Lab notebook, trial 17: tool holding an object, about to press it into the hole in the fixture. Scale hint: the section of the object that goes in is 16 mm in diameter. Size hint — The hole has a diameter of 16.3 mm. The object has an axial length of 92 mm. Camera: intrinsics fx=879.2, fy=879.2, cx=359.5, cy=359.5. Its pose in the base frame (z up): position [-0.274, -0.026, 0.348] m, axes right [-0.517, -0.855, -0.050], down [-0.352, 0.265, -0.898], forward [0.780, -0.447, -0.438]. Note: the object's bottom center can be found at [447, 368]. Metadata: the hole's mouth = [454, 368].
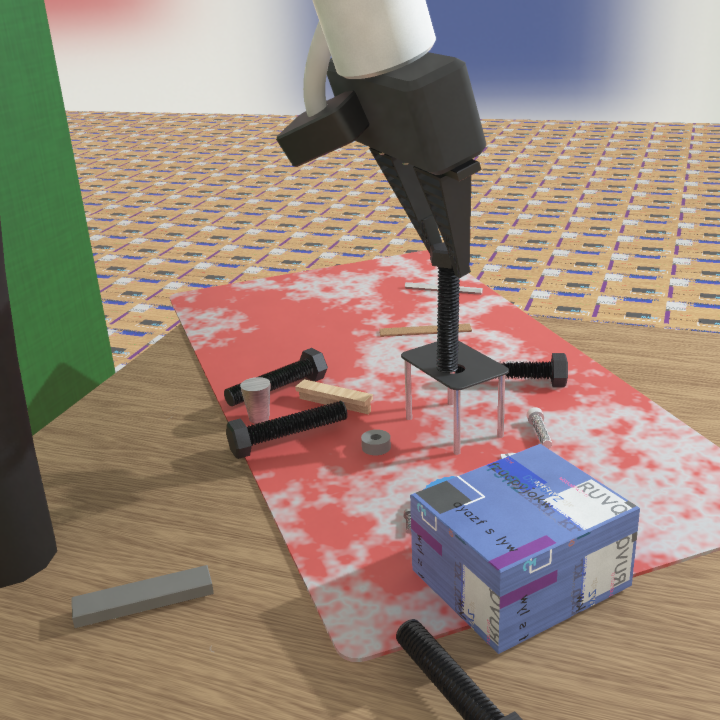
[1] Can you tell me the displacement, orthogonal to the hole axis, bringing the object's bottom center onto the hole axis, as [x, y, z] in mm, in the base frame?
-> [-0.2, -6.2, 0.0]
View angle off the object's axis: 66°

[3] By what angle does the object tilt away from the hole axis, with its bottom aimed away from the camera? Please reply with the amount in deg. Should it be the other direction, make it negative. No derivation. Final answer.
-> -2
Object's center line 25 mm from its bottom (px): [447, 336]

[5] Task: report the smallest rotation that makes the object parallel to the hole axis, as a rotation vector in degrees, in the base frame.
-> [-3, -1, 0]
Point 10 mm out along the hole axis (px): [454, 356]
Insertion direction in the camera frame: [0.05, 0.90, 0.44]
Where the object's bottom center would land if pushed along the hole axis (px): [447, 370]

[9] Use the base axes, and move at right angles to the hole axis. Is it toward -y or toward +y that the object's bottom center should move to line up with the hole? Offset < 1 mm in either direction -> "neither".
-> -y

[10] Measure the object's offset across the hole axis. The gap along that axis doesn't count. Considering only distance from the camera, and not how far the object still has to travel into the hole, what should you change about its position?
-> Move it farther from the camera

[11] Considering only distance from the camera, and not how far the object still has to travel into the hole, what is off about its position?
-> It is too close to the camera

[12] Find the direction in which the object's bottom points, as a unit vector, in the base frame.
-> [-0.02, 0.04, -1.00]

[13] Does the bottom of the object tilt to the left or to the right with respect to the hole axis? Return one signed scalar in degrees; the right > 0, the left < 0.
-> -1

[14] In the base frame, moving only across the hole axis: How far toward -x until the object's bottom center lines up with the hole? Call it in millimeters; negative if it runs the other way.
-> 0
